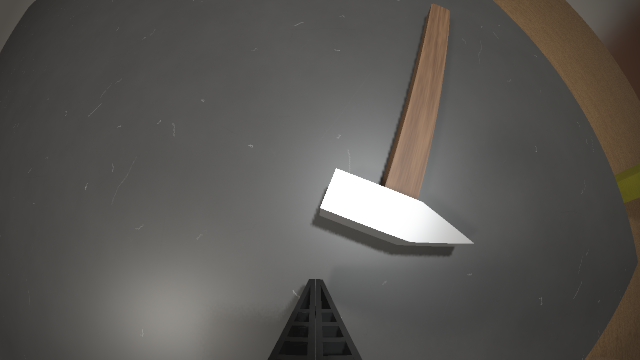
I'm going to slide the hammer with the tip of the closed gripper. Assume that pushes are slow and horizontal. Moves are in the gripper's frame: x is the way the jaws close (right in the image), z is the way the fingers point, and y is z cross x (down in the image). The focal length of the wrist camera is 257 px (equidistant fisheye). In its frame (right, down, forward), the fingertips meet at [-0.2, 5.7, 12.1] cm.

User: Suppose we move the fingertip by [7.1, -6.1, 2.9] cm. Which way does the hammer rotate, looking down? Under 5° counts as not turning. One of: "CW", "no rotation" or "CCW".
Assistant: CCW

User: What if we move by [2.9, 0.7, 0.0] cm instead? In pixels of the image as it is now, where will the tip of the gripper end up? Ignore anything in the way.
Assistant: [371, 304]
